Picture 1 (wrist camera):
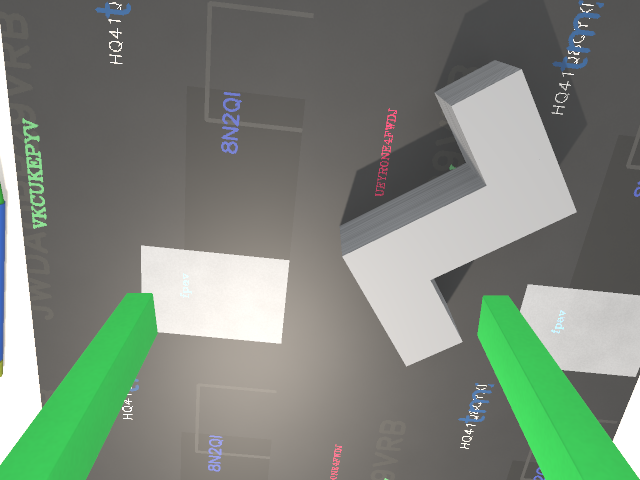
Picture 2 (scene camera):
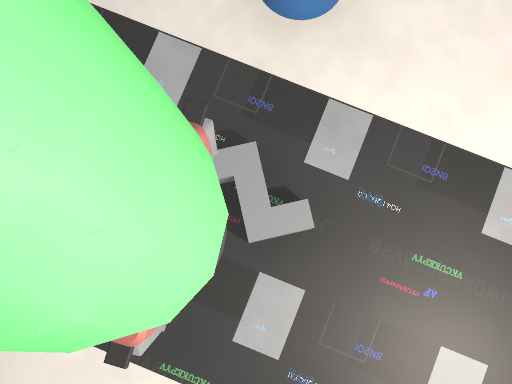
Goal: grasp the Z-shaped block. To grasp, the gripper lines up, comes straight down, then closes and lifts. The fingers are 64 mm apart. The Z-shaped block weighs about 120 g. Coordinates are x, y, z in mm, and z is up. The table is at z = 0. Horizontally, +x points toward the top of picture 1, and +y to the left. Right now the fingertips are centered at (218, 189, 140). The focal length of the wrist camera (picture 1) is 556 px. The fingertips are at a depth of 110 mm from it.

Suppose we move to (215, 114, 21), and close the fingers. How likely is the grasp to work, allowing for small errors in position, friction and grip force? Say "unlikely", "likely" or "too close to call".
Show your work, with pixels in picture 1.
Open fingertips: (427, 166) and (588, 167)
Their height above the table: 21 mm
Way in: clear.
The fingers overlap it by 12 mm from their tips.
Width at the pads: 35 mm
Once gripped, the pads press on it about 20° from head-on.
Weight: about 120 g
Center of mass: (448, 219), 31 mm horizontally from the middle of where it's gripped
The pads can hold that.
Answer: likely
